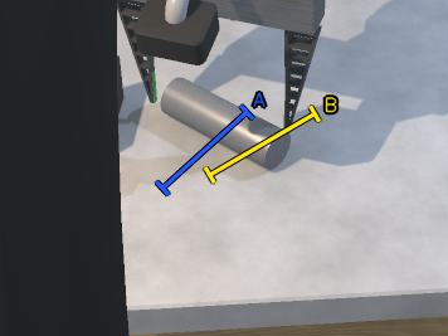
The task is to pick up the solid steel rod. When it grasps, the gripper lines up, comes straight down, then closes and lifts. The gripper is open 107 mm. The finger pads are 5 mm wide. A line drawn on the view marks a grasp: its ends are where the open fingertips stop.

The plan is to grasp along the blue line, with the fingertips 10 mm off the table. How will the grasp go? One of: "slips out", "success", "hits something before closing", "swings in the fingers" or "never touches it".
success
